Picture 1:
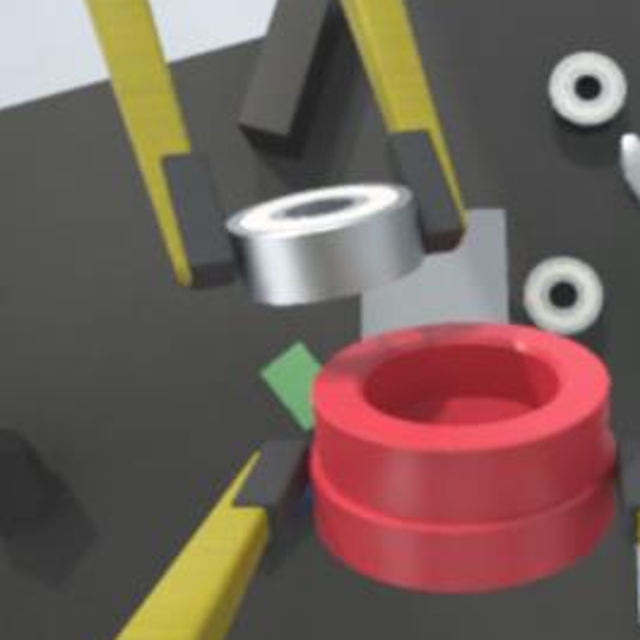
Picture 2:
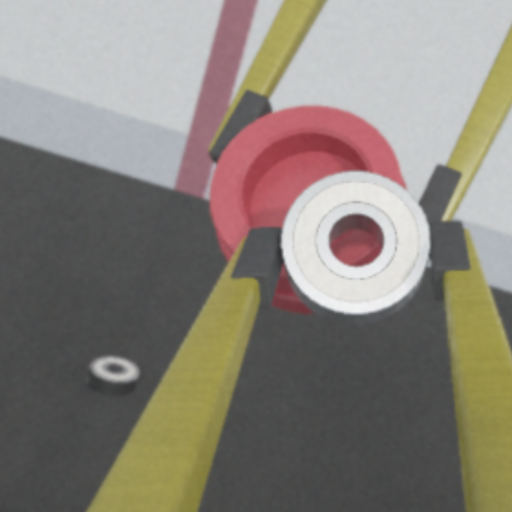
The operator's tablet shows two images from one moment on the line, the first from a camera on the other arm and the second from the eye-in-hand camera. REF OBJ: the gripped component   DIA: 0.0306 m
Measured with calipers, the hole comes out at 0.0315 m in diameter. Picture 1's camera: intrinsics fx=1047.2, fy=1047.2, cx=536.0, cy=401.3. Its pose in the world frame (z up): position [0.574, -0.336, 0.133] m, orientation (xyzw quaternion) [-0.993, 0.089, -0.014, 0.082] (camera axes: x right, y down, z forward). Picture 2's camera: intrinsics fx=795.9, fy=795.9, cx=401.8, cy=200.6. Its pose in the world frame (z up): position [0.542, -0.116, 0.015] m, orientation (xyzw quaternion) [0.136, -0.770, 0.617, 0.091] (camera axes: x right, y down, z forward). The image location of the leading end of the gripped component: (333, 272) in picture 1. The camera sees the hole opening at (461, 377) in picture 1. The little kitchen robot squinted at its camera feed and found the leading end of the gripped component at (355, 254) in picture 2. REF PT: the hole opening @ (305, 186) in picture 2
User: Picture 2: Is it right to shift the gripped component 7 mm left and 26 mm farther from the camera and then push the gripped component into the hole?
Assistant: Not yet. Tilt the gripped component's rear end 4° left and 7° farther from the camera, pivoting on its leading end. Then make that move, and slide it straight in.
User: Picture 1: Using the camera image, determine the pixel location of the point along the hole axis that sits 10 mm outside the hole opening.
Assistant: (459, 318)
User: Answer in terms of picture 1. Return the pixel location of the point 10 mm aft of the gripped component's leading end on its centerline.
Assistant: (320, 213)
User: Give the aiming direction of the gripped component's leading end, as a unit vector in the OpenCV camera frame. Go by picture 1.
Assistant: [0.13, 0.91, 0.40]
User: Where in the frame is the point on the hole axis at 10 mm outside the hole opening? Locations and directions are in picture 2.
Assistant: (299, 167)
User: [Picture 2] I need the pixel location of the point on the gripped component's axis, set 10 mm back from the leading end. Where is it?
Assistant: (356, 241)
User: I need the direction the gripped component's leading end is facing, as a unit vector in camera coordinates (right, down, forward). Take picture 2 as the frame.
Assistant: [-0.08, 0.34, 0.94]
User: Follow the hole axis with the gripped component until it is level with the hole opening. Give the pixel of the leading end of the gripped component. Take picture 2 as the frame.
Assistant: (359, 274)
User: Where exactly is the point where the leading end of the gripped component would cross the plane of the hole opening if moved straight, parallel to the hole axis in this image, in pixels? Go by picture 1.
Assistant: (339, 339)
